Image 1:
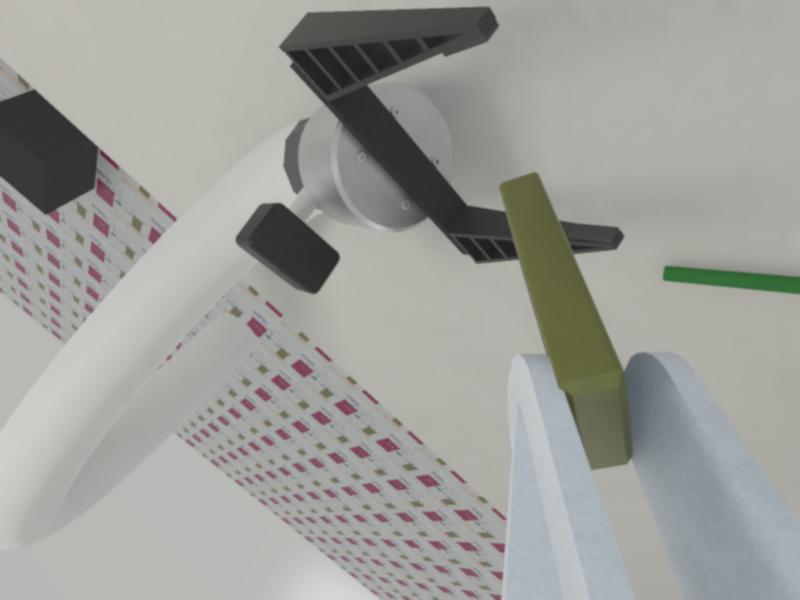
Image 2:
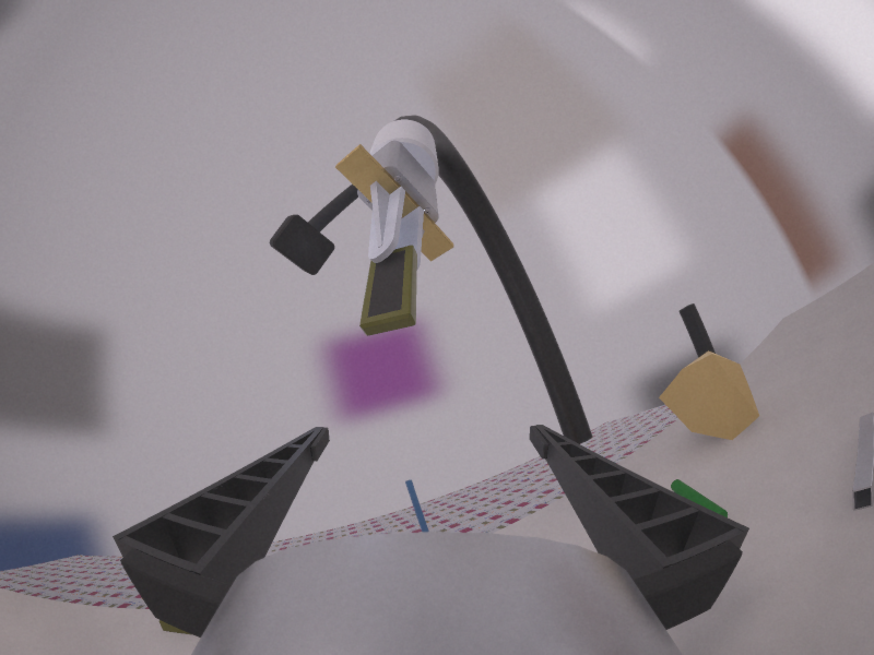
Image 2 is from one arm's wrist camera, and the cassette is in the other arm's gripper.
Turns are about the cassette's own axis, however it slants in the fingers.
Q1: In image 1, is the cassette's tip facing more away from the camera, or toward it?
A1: away
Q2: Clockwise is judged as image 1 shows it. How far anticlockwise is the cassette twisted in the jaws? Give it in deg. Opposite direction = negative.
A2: 20
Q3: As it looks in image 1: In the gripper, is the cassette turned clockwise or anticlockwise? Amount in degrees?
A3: 20° anticlockwise
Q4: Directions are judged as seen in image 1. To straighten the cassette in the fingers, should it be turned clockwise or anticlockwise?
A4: clockwise
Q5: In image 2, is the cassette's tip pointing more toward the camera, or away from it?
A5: toward
